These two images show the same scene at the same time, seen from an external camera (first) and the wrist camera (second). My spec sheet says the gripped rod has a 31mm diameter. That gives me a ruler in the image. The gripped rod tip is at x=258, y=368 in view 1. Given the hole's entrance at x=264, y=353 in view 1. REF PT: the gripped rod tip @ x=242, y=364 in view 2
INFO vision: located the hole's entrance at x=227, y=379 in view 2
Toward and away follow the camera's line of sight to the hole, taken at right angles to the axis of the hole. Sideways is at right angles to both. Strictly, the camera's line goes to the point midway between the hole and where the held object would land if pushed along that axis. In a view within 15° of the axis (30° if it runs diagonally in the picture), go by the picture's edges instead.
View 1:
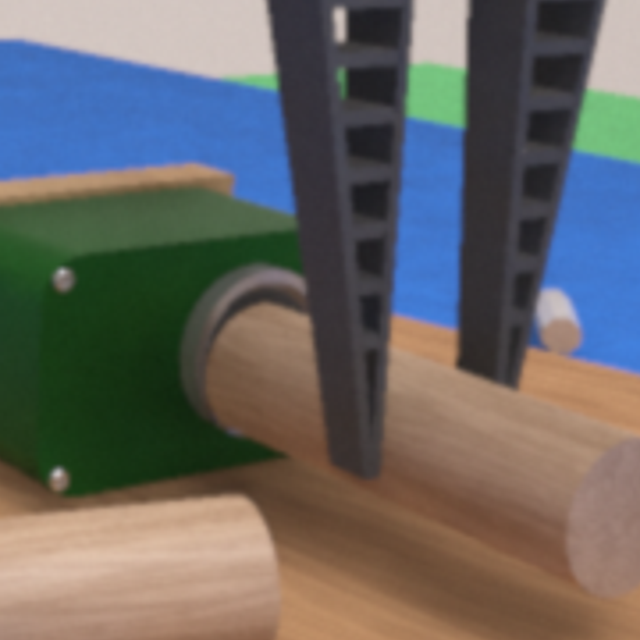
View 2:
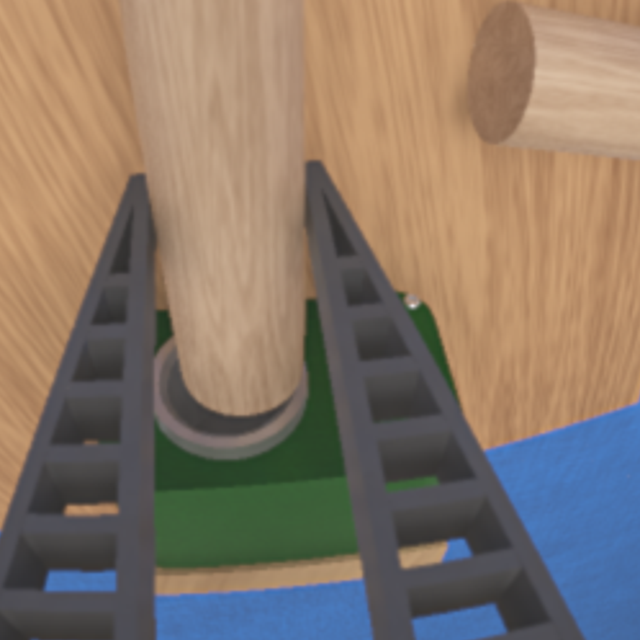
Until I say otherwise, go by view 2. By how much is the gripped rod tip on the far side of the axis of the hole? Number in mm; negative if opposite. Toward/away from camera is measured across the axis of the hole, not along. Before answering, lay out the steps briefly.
View 2: tip at x=242, y=364, hole at x=227, y=379
View 1: tip at x=258, y=368, hole at x=264, y=353
Let g be the gap along the axis, d the offset away from view 2's camera, and s the offset to the right in view 2
s ≈ 4.2 mm
In view 2 it looks 3.4 mm out along the axis: 0.56 g + 0.83 d - 0.02 s = 3.4
In view 1 it looks 3.8 mm across the axis (down is positive): 0.91 d + 0.42 s = 3.8
Solving: g = 2.9 mm, d = 2.2 mm
=> +2.2
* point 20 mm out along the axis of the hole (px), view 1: x=318, y=375
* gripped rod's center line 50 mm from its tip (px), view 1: x=401, y=426
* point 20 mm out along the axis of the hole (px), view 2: x=222, y=331
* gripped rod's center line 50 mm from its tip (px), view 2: x=230, y=224
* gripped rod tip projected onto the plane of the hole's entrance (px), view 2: x=243, y=370
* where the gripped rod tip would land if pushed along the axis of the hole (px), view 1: x=250, y=365
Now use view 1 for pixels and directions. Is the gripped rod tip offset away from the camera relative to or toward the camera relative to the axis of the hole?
toward
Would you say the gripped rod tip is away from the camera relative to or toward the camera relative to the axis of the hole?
toward
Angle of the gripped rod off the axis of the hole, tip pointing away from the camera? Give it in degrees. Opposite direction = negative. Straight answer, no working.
0
